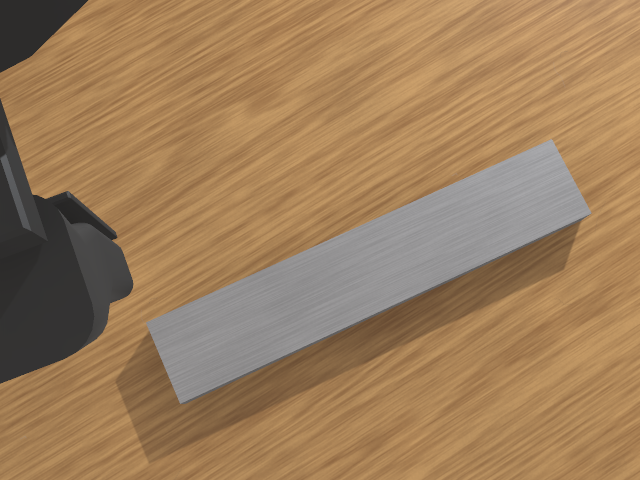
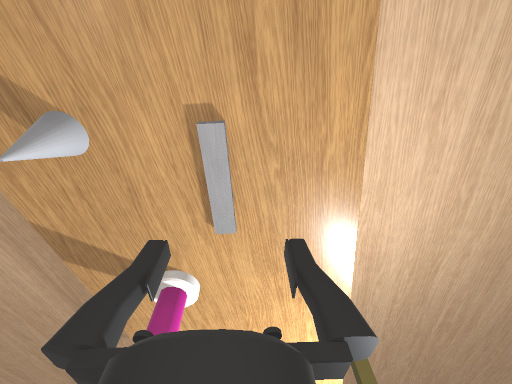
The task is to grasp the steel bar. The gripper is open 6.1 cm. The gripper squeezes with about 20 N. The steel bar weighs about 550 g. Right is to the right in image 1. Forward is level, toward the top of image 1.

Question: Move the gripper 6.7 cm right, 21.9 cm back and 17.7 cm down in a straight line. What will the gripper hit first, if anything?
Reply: The cone
